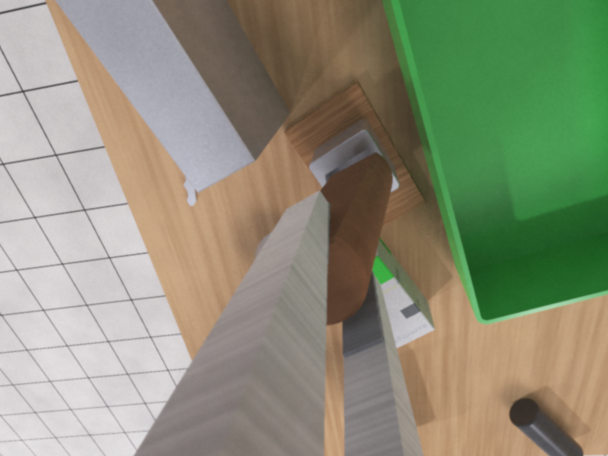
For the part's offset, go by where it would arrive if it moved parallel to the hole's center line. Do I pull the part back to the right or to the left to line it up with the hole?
left
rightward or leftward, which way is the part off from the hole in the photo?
rightward
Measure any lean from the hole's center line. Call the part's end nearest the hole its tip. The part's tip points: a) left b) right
b
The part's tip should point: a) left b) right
a
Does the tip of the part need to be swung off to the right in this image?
No.
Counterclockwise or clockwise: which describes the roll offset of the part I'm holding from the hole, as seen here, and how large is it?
Clockwise, 2°.
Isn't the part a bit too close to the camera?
Yes
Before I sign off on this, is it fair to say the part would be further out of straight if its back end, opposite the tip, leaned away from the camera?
No
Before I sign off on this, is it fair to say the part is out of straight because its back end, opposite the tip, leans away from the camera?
No
